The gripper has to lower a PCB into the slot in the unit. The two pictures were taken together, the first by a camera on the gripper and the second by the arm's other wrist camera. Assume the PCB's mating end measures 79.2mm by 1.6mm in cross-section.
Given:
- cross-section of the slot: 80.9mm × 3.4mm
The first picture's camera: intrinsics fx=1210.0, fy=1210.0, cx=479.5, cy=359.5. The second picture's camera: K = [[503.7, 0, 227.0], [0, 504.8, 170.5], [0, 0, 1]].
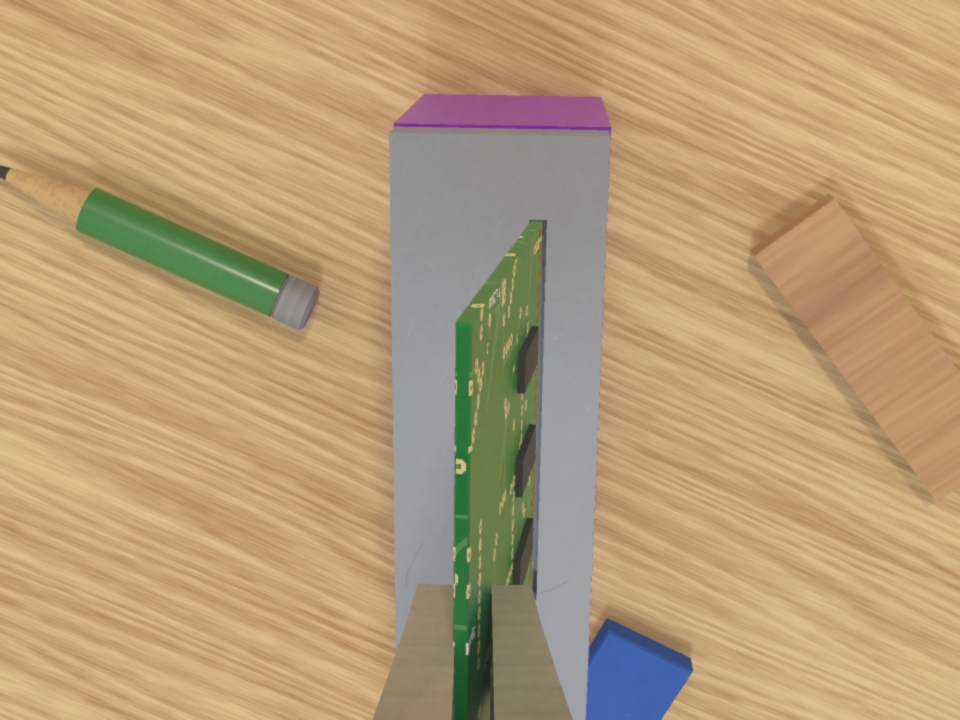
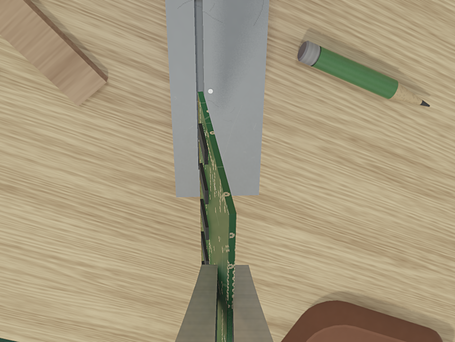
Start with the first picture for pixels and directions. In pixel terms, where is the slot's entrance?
(533, 419)

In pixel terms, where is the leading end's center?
(529, 484)

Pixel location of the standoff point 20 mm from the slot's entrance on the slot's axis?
(530, 458)

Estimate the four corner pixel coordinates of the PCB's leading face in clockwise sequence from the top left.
(531, 233), (542, 233), (528, 708), (518, 707)

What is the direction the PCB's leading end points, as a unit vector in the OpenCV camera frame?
[0.16, -0.27, 0.95]

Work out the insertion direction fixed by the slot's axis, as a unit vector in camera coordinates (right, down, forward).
[0.06, -0.31, 0.95]

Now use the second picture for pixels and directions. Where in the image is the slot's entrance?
(200, 91)

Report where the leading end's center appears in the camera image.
(202, 194)

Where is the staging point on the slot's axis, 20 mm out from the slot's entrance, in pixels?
(200, 111)

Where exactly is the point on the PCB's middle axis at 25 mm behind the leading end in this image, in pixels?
(211, 243)

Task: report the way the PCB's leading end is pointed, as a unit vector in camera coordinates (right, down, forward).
[-0.16, -0.56, 0.81]

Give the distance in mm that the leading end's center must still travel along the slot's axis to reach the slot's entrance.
60 mm

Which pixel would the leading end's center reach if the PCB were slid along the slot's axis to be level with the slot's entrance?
(199, 117)

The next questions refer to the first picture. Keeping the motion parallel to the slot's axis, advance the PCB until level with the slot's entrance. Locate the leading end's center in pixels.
(536, 359)

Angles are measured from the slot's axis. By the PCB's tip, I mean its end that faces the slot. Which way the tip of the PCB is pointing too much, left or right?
It points too much to the right.

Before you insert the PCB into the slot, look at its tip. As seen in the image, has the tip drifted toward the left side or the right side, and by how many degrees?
The right side, 6 degrees

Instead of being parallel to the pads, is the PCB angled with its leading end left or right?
Right

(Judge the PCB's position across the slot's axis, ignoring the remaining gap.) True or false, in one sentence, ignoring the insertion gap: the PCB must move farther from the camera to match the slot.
True, it must move farther from the camera.

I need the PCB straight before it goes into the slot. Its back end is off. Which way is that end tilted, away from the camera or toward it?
Toward the camera.
